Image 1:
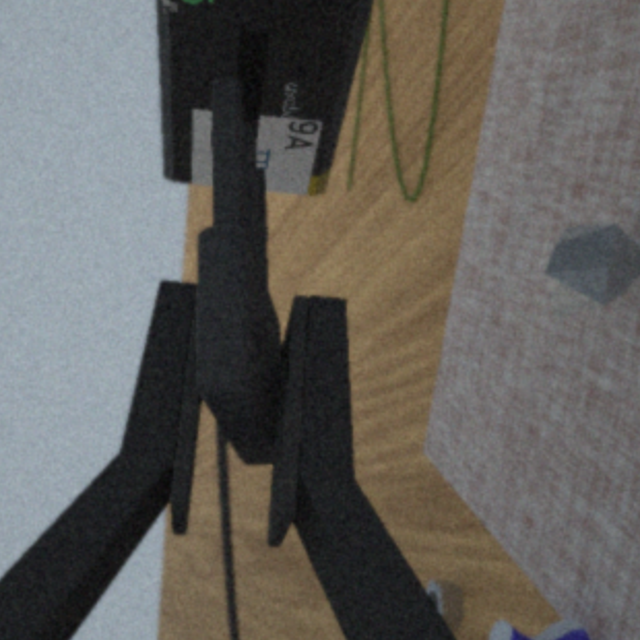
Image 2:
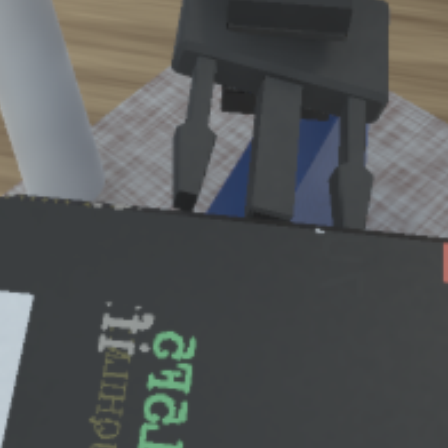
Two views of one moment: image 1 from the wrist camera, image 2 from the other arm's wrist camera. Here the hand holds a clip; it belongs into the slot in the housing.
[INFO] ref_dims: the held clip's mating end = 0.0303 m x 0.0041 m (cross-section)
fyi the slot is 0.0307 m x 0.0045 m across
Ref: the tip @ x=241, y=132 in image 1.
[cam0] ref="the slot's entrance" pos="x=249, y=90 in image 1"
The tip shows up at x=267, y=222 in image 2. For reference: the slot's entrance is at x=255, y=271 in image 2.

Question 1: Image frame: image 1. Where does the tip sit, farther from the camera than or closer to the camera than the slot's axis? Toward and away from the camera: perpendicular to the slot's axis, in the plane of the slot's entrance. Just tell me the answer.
Farther
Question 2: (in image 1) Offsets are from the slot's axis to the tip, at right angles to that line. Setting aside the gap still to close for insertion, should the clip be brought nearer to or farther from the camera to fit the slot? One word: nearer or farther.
nearer
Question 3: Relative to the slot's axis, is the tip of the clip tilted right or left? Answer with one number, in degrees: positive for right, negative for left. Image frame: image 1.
-6
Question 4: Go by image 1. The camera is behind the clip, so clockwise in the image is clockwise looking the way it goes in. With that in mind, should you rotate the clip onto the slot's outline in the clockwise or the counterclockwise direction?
Rotate it in the clockwise direction.
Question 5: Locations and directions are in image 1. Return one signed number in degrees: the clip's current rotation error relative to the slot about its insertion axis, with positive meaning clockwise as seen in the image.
-13
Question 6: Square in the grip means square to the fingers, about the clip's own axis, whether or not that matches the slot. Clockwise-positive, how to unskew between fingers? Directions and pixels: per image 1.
+13°
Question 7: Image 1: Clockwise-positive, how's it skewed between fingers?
-13°
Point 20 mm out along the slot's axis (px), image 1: x=238, y=191
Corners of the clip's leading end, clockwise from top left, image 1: x=212, y=80, x=238, y=76, x=266, y=177, x=243, y=179
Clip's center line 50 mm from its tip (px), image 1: x=245, y=426
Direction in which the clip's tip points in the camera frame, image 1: [0.02, -0.89, 0.45]
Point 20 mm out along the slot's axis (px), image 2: x=267, y=155
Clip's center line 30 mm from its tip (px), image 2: x=280, y=74
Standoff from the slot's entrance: 7.9 mm
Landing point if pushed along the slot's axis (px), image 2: x=263, y=270
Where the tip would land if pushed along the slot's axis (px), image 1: x=245, y=93
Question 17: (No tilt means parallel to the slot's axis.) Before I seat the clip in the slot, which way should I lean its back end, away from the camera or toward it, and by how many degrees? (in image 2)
Toward the camera, by 6 degrees.
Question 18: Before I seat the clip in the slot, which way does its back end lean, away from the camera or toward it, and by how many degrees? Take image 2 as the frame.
Away from the camera, by 6 degrees.
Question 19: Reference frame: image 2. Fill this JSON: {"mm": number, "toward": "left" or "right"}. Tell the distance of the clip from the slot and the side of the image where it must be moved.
{"mm": 1.0, "toward": "left"}
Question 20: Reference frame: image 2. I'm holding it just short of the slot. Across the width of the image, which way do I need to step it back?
To the left.
